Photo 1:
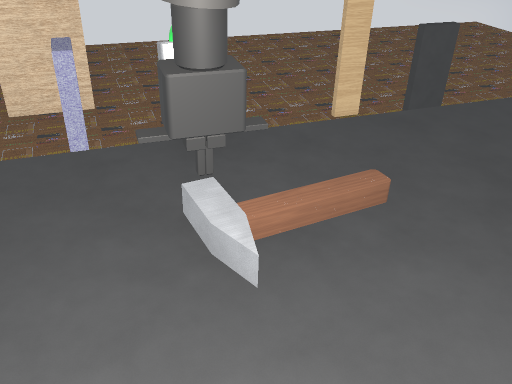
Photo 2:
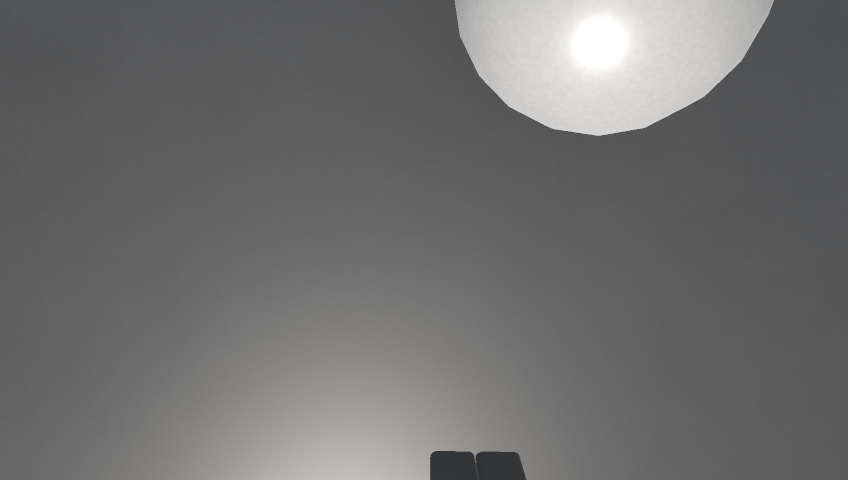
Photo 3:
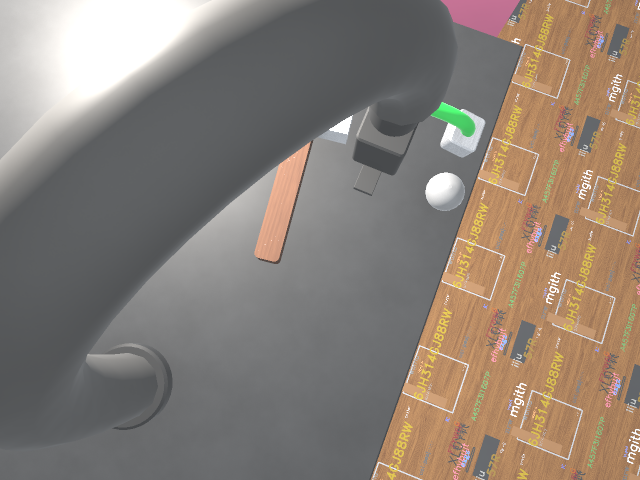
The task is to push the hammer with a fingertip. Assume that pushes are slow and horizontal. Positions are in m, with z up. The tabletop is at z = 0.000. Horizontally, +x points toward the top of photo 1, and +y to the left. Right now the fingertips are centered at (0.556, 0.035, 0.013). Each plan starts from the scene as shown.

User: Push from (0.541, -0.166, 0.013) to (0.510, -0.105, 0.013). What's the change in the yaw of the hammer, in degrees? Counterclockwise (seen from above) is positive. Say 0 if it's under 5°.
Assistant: 0

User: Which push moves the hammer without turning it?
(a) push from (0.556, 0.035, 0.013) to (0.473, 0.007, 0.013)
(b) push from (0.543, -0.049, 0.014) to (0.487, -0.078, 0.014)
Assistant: (a)

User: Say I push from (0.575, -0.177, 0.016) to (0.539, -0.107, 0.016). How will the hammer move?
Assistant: It slides along with almost no turn.

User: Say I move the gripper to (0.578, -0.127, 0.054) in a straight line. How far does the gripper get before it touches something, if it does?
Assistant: All the way

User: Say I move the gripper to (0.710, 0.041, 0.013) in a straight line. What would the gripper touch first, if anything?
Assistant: The ball

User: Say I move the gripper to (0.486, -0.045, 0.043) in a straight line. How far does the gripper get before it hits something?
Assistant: All the way

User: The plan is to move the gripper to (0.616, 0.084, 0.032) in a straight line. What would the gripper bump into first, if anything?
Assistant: Nothing
